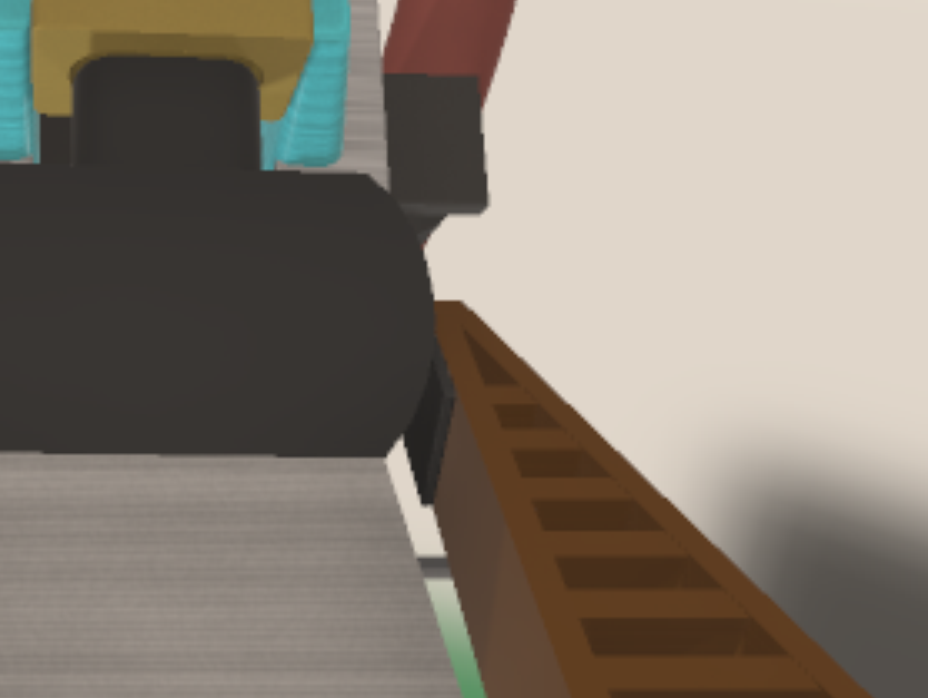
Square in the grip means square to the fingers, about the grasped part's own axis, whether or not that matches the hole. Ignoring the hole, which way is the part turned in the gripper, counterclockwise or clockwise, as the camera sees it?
It's turned clockwise in the gripper.
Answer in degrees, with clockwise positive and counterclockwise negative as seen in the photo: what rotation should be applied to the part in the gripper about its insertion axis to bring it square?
-4°
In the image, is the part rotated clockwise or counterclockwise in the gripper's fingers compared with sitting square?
clockwise
